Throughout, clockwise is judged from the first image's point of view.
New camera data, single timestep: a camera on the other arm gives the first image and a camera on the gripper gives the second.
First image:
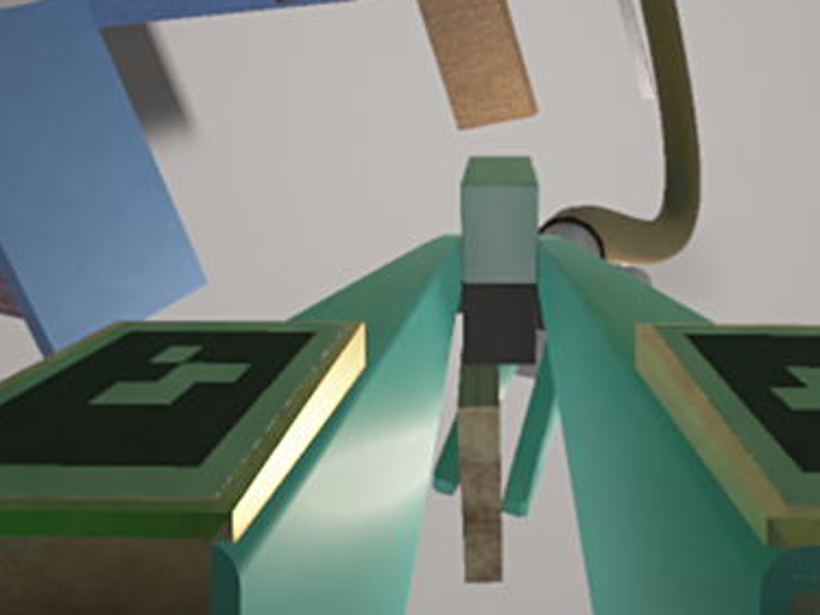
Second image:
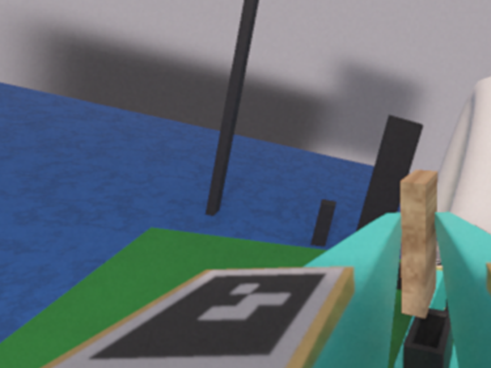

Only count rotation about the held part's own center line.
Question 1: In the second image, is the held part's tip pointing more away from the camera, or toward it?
Away

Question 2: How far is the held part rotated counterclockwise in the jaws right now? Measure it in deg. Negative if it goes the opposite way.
17
